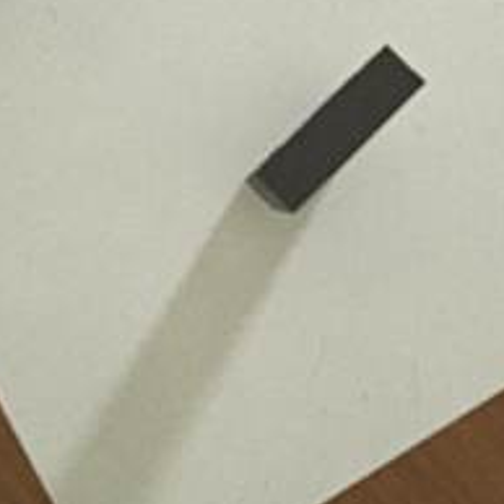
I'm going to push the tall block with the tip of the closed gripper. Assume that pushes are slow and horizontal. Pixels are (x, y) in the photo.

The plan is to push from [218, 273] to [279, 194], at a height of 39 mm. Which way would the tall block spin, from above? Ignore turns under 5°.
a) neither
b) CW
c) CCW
a
